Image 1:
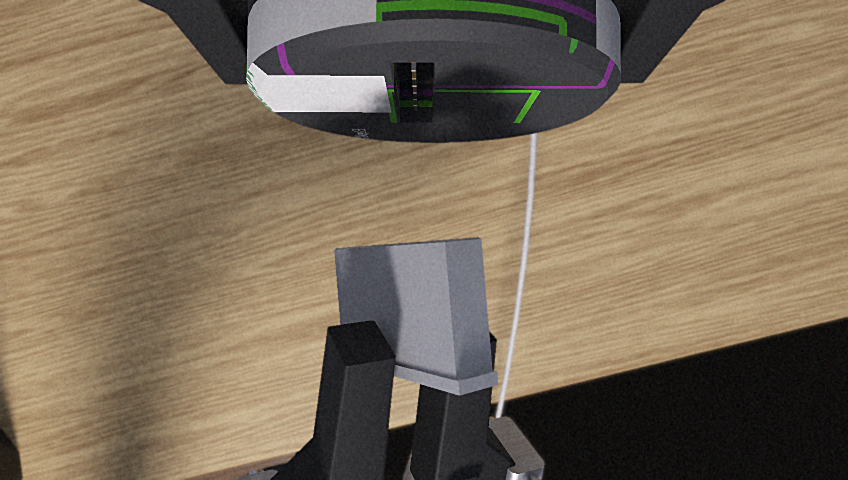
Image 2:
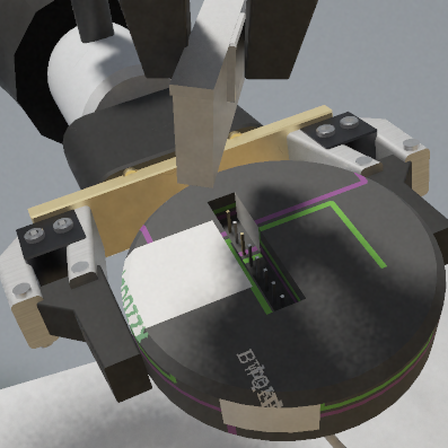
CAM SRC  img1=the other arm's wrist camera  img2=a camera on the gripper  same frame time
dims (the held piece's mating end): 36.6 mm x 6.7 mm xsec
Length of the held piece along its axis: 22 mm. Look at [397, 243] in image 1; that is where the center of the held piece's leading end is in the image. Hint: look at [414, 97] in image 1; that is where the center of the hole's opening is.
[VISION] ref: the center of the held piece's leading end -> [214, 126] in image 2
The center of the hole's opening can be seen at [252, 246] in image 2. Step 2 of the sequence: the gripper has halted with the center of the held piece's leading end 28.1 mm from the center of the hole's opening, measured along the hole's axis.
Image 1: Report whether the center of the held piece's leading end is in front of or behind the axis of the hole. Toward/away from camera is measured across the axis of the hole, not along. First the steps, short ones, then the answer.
Image 1: leading end at [397, 243], hole at [414, 97]
Image 2: leading end at [214, 126], hole at [252, 246]
Let g be the gap along the axis, d the offset away from image 1's camera, and s the offset to the right in image 1
s ≈ -2.8 mm
In image 1 it looks 24.2 mm out along the axis: 0.96 g + 0.29 d = 24.2
In image 2 it looks 24.9 mm out along the axis: 0.68 g - 0.69 d + 0.25 s = 24.9
Solving: g = 28.1 mm, d = -9.4 mm
Answer: in front

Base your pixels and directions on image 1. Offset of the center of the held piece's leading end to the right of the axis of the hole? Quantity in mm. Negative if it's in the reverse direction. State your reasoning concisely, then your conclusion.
Leading end at [397, 243], hole at [414, 97]
Gap along the axis ≈ 28.1 mm
Pushed straight in, it lands at [398, 81]
Its miss has a component of 15.6 px to the left
Scale that way ≈ 5.52 px/mm
Offset = 15.6 / 5.52 = 2.8 mm
Answer: -2.8

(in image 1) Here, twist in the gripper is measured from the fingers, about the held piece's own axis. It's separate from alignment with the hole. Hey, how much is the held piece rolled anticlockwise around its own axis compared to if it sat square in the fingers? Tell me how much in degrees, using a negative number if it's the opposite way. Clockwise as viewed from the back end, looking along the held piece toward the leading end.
-11

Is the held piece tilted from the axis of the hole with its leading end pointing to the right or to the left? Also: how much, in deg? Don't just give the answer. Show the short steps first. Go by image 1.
Leading end at [397, 243]
20 mm back along its center line: [407, 360]
If it were straight, that would be at [396, 361]
The difference has a component of 10.7 px to the right
At about 5.89 px/mm, that's 10.7 / 5.89 = 1.8 mm
Its back end leans asin(1.8 / 20) = 5° that way, so its leading end points to the left
Answer: 5° left

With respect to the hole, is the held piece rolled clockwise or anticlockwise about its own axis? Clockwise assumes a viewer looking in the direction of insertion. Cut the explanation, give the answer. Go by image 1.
clockwise

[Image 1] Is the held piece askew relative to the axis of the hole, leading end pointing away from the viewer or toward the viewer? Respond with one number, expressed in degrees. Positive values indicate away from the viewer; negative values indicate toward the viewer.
-3

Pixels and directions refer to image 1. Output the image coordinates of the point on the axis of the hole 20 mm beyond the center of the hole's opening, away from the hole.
[413, 202]

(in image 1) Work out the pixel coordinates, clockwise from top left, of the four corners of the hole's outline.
[389, 62], [435, 62], [432, 122], [399, 122]

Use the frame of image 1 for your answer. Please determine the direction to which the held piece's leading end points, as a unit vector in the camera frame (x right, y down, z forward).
[-0.08, -1.00, 0.00]

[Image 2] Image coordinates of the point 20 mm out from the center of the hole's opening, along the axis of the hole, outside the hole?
[247, 179]

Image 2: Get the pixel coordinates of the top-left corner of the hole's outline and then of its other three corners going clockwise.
[207, 202], [234, 192], [306, 298], [274, 311]

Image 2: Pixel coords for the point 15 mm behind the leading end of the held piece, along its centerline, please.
[214, 60]

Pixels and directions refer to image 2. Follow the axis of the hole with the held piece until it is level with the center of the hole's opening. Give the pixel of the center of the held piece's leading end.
[226, 224]

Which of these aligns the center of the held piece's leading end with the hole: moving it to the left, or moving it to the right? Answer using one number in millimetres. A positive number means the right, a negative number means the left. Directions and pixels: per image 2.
5.6

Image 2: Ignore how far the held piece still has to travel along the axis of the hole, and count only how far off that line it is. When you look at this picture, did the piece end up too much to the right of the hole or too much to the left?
left
